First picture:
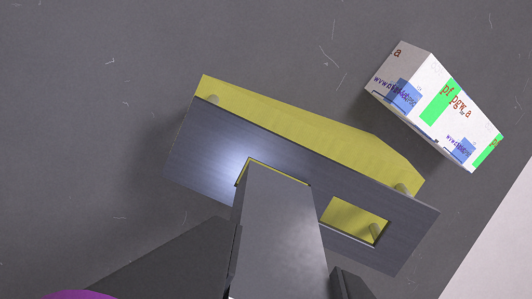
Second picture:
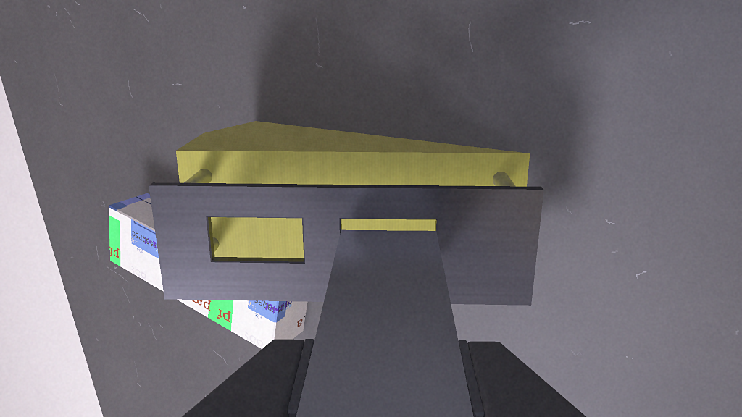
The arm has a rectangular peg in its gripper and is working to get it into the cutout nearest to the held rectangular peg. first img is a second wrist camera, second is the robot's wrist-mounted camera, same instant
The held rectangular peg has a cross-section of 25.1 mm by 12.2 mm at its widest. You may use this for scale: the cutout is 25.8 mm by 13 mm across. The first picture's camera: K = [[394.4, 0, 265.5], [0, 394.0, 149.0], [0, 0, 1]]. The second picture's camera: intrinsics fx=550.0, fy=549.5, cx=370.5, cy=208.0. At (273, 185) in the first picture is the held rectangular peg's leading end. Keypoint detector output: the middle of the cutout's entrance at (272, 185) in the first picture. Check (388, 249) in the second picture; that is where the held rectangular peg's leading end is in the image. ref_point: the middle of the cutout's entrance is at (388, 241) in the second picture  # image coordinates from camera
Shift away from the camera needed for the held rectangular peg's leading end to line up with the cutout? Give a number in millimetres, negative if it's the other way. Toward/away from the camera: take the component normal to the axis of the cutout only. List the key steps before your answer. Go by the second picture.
The second picture: leading end at (388, 249), cutout at (388, 241)
The first picture: leading end at (273, 185), cutout at (272, 185)
Let g be the gap along the axis, d the offset away from the second picture's camera, and s the offset to the right in the second picture
s ≈ 0.0 mm
In the second picture it looks 2.1 mm out along the axis: 0.39 g + 0.92 d = 2.1
In the first picture it looks 0.1 mm out along the axis: 0.42 g - 0.83 d - 0.38 s = 0.1
Solving: g = 2.6 mm, d = 1.2 mm
=> -1.2

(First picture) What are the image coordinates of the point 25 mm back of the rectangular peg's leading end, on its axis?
(273, 218)

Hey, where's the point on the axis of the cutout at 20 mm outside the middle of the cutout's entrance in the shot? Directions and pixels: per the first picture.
(271, 210)

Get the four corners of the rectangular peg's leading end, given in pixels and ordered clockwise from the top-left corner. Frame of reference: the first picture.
(251, 162), (306, 187), (294, 207), (240, 184)

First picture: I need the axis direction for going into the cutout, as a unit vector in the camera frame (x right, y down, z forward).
[0.02, -0.33, 0.94]

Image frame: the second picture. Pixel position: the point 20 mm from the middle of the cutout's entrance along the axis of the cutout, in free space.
(388, 274)

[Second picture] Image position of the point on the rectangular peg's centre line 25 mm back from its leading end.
(387, 294)

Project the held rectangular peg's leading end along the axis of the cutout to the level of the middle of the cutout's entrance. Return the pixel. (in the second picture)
(388, 246)

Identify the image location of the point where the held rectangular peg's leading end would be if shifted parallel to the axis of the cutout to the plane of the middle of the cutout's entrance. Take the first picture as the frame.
(273, 182)

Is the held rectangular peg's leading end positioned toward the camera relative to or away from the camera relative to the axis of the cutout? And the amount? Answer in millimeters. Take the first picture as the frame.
toward, 1.1 mm

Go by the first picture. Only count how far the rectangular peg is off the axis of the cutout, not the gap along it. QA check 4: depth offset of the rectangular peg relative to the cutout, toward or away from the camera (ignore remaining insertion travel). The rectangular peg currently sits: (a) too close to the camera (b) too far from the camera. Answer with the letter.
a
